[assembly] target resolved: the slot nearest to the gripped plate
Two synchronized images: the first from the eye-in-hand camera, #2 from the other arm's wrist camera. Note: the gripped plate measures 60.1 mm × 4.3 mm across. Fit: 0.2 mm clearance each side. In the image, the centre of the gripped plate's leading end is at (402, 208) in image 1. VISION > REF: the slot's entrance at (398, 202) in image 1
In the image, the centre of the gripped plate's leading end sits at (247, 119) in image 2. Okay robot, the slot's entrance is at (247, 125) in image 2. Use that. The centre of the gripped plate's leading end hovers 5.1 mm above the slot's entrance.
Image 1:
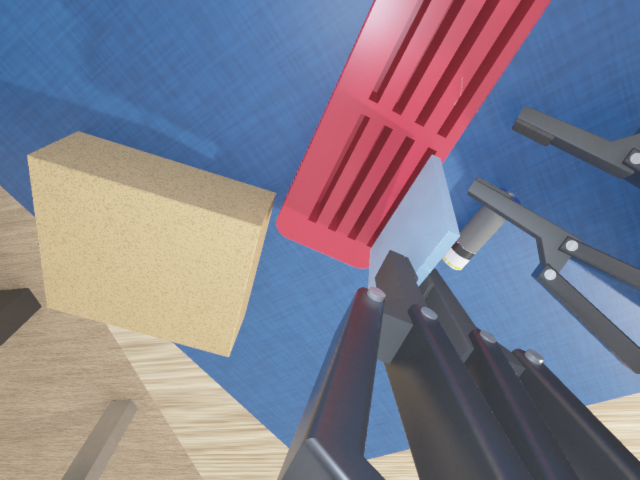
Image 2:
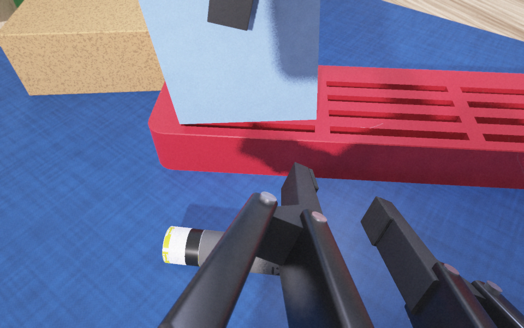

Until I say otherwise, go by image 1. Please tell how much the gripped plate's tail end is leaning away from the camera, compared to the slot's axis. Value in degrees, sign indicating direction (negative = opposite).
4
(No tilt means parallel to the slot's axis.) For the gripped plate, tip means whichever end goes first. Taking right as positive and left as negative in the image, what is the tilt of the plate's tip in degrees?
3°
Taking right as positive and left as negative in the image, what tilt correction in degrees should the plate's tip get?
-3°
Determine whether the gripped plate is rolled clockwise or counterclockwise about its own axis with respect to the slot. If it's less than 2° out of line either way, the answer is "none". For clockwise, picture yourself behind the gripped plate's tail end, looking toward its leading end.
none
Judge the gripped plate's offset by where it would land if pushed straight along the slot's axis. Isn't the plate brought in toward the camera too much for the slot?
No
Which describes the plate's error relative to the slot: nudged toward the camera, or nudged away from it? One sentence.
It's nudged away from the camera.
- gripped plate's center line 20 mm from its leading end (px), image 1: (403, 231)
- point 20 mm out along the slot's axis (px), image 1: (402, 221)
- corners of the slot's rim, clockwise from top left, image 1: (428, 146), (437, 151), (373, 249), (366, 245)
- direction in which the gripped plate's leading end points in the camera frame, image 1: [0.13, -0.59, 0.80]
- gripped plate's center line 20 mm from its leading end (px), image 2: (241, 80)
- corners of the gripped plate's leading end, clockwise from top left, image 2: (181, 118), (315, 113), (316, 119), (179, 124)
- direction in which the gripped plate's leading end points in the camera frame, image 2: [0.09, 0.67, 0.74]
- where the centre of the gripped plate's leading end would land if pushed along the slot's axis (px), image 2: (247, 127)
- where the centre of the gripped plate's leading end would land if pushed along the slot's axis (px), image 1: (401, 203)
